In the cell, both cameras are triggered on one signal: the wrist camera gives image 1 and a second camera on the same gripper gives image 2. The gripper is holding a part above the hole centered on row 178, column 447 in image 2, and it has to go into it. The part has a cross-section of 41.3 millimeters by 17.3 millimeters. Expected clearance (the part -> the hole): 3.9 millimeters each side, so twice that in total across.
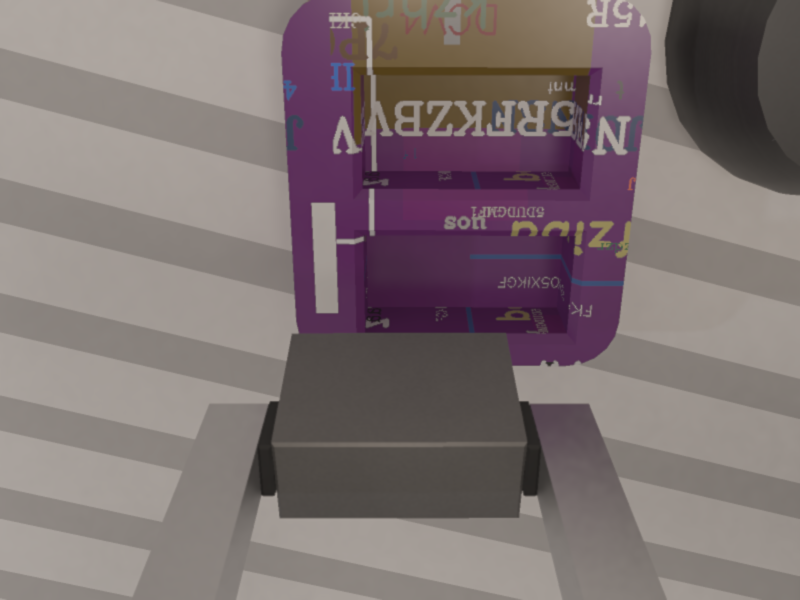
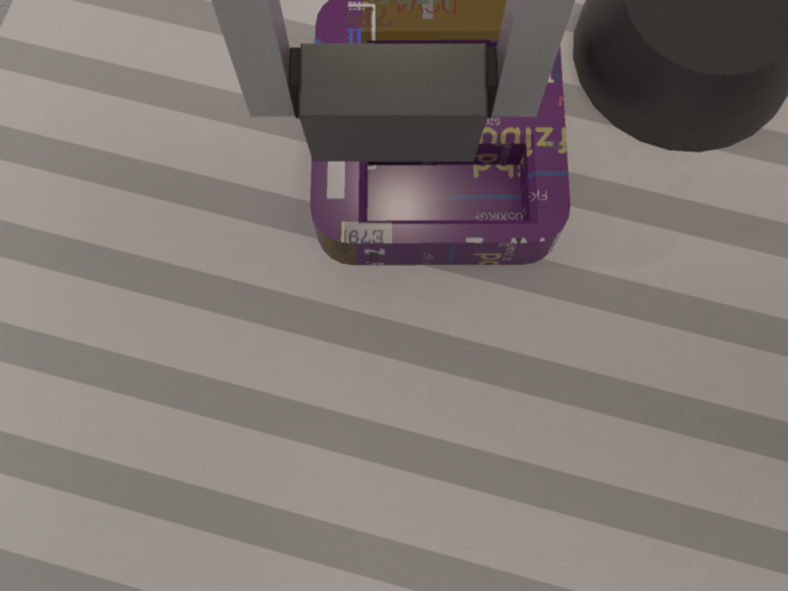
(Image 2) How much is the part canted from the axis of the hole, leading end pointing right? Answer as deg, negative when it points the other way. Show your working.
Leading end at [393, 129]
30 mm back along its center line: [393, 83]
If it were straight, that would be at [391, 66]
The difference has a component of 2.7 px right
At about 4.47 px/mm, that's 2.7 / 4.47 = 0.6 mm
Its tail end leans asin(0.6 / 30) = 1° that way, so its leading end points left
So: -1

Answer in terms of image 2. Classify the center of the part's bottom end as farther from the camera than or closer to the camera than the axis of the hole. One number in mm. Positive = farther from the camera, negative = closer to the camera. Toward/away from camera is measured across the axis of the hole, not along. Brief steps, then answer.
Image 2: leading end at [393, 129], hole at [447, 178]
Image 1: leading end at [398, 367], hole at [468, 289]
Let g be the gap along the axis, d the offset away from image 2's camera, and s the offset to the right in image 2
s ≈ -15.8 mm
In image 2 it looks 10.7 mm out along the axis: 0.42 g + 0.91 d + 0.07 s = 10.7
In image 1 it looks 13.2 mm out along the axis: 0.4 g - 0.89 d + 0.22 s = 13.2
Solving: g = 34.8 mm, d = -3.1 mm
So: -3.1

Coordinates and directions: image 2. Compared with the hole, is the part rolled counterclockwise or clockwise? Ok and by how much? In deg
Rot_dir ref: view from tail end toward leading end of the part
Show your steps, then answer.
Across its leading end, its midline runs from [315, 129] to [470, 129]
Matched to the hole, that would run from [315, 129] to [470, 129]
So it's rolled about 0°
So: 0 deg

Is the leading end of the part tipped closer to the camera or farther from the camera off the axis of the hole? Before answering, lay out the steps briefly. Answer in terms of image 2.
If it were straight, the part would be seen about 28° from end-on
It's seen about 20° from end-on
Its tail end leans 28 - 20 = 8° closer to the camera, so its leading end points farther from the camera
So: farther

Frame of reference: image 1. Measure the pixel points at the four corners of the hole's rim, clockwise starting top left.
[362, 238], [577, 239], [568, 337], [364, 336]

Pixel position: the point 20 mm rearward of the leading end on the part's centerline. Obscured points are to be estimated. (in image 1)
[399, 434]

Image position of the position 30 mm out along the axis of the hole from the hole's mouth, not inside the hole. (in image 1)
[477, 347]

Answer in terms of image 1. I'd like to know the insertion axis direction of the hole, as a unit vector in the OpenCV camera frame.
[0.01, -0.41, 0.91]

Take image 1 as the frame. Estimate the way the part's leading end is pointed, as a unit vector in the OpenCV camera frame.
[0.00, -0.54, 0.84]

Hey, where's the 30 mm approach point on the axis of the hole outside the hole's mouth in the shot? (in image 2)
[453, 131]

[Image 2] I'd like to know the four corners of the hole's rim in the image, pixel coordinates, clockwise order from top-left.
[365, 140], [527, 140], [531, 217], [365, 217]

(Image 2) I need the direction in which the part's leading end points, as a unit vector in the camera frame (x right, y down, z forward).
[0.00, 0.14, 0.99]

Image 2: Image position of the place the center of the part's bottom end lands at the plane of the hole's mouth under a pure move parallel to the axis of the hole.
[394, 185]

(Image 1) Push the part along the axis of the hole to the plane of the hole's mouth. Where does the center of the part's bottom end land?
[400, 296]

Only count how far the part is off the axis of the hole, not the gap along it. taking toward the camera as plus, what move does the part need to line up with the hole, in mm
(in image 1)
+0.7 mm

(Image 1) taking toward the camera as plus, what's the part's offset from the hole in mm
-0.7 mm
